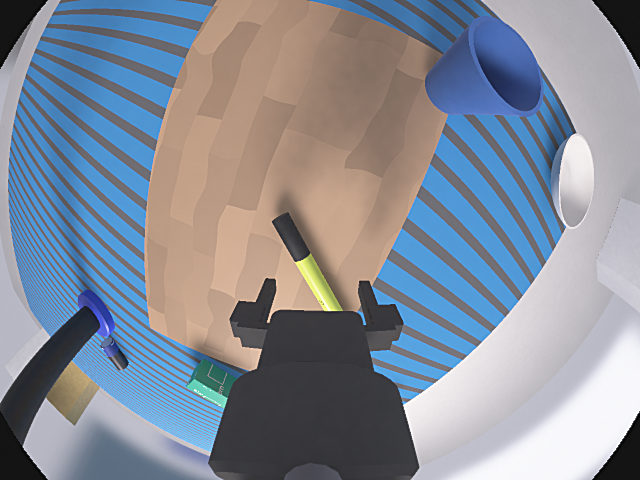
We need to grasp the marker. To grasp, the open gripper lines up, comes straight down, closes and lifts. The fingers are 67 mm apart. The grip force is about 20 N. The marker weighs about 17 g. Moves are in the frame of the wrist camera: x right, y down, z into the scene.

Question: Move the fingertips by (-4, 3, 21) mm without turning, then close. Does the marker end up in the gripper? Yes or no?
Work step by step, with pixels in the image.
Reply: Open fingertips: (276, 283) and (350, 285)
Their height above the table: 14 mm
Way in: clear.
The fingers overlap it by 2 mm from their tips.
They meet a corner or a slope.
That's too steep for friction to hold.
Answer: No
